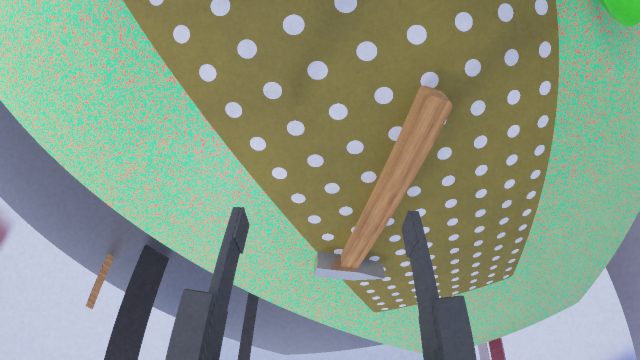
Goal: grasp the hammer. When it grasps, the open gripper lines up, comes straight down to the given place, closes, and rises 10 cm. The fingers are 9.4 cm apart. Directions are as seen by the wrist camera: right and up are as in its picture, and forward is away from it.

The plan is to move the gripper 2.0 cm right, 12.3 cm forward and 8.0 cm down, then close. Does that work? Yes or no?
No

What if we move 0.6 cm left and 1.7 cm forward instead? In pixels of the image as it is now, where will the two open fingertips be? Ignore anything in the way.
[245, 212] and [387, 216]
